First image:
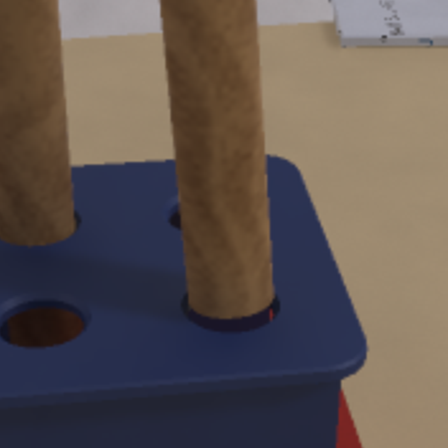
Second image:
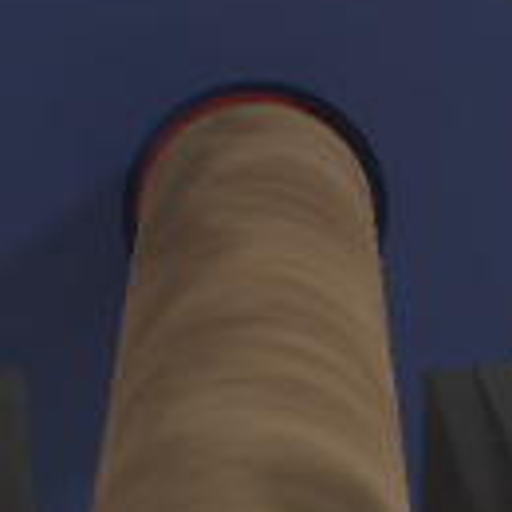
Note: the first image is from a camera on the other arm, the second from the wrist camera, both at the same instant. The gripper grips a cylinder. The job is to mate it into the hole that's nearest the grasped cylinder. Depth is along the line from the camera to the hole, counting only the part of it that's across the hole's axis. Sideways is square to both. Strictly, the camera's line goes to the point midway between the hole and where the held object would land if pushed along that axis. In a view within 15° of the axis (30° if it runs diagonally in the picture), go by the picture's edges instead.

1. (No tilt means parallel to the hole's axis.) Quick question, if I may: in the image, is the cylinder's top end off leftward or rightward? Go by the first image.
It is off 4° leftward.
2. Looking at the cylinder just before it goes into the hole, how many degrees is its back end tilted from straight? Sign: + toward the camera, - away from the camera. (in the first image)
-5°
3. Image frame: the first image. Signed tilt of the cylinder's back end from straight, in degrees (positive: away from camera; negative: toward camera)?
+5°
